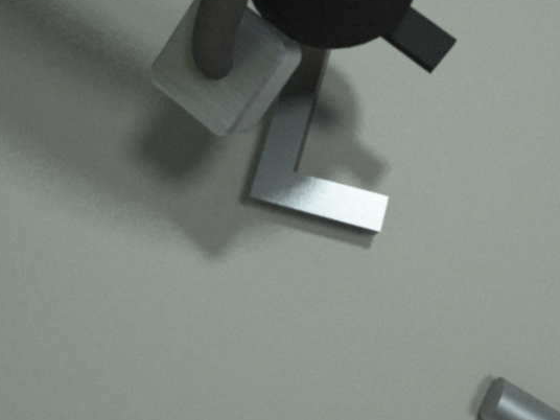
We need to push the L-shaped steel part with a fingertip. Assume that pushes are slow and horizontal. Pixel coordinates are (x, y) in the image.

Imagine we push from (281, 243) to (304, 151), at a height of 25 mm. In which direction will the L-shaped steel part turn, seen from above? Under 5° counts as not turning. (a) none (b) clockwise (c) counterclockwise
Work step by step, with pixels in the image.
In the image, it goes mostly up.
The center of mass is at (307, 143).
The push's line passes through the center of mass.
Pushing up, through the center of mass, slides it with almost no turn.
Answer: a
